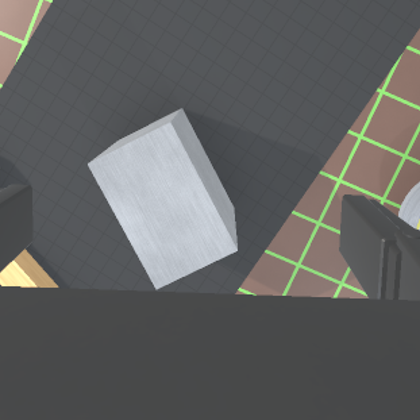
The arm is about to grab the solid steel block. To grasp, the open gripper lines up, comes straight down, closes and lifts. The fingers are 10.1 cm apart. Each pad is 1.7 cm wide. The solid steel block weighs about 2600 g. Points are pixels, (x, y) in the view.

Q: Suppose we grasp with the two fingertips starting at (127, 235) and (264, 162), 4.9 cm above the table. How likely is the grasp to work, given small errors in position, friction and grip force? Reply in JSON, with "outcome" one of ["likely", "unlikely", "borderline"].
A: {"outcome": "borderline"}
